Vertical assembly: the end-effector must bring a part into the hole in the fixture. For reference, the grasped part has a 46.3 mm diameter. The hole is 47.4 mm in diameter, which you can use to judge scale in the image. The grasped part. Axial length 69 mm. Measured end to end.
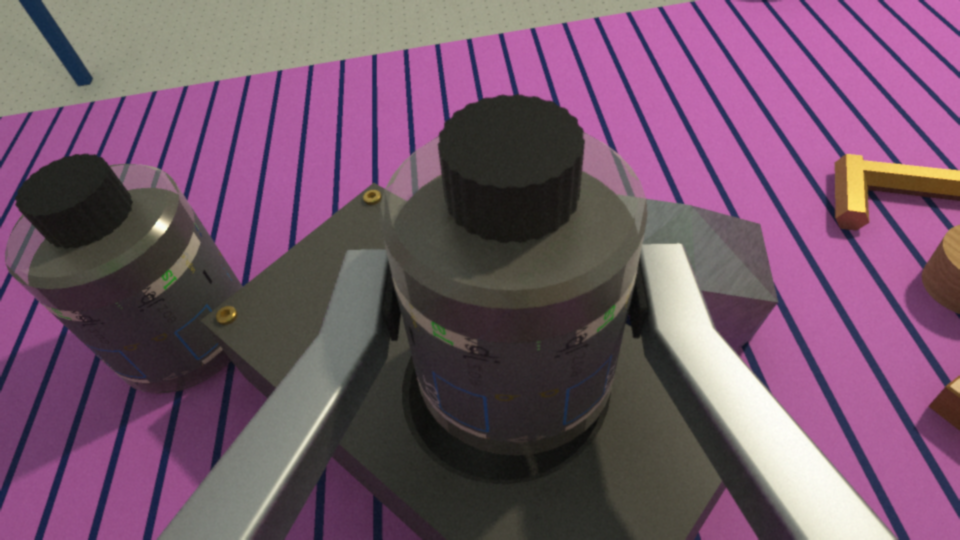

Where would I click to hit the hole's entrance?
(504,381)
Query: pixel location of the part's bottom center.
(514,367)
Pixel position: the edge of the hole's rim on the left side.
(407,396)
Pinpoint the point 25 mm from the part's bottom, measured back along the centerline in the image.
(513,304)
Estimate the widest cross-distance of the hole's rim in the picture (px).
197
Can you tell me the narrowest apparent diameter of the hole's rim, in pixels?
173
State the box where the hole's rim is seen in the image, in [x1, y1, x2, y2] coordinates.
[408, 302, 604, 477]
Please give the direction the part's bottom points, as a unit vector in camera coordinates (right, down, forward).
[0.05, 0.64, 0.77]
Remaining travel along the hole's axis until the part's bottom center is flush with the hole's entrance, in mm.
2.4 mm
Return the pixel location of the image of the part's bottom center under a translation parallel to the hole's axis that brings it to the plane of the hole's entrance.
(515,372)
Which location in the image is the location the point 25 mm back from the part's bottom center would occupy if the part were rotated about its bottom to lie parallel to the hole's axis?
(505,305)
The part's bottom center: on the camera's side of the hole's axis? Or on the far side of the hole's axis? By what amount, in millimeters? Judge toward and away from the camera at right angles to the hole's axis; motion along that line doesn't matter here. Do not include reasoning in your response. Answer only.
2.1 mm to the far side
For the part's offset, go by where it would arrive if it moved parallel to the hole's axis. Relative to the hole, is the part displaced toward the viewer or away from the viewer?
Away from the viewer
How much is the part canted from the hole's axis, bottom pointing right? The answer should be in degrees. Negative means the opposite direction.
-3.7
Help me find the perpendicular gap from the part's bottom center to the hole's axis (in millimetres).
3.6
